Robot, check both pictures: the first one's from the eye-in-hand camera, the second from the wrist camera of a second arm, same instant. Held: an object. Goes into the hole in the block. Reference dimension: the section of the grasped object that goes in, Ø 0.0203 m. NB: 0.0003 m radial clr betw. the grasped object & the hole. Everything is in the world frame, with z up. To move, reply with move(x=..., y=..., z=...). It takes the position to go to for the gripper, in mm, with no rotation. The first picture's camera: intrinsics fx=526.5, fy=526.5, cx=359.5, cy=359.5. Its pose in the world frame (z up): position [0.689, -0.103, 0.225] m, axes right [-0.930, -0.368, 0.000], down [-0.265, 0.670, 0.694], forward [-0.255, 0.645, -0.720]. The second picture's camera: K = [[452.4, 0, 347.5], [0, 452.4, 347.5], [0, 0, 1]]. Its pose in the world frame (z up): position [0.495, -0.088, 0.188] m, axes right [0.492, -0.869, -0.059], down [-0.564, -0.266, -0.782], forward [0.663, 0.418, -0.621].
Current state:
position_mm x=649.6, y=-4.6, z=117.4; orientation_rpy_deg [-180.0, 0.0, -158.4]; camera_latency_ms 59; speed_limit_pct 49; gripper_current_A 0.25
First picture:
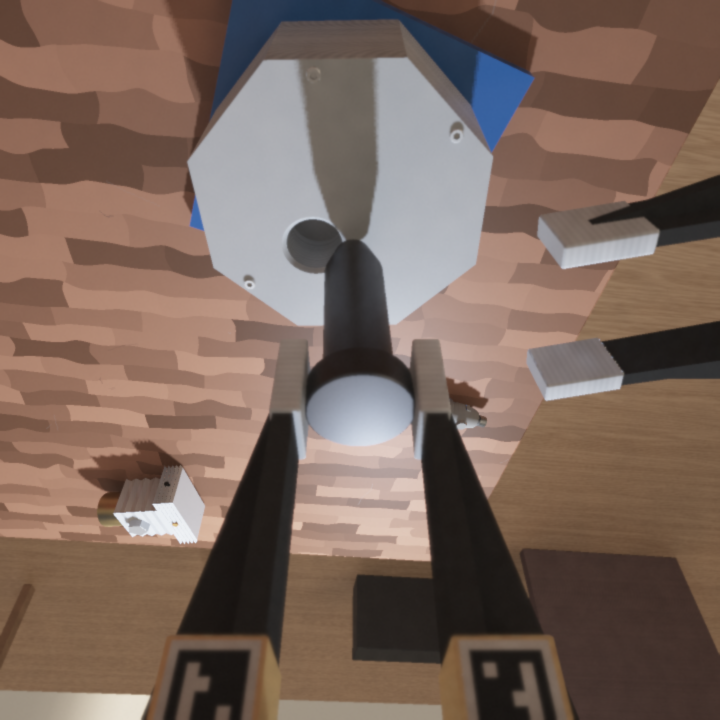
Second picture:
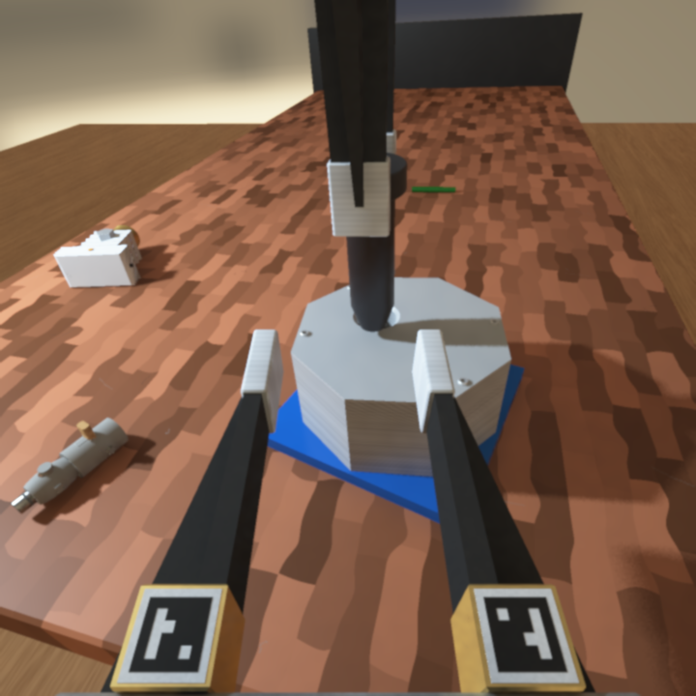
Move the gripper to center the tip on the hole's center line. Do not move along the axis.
move(x=662.9, y=0.5, z=117.4)
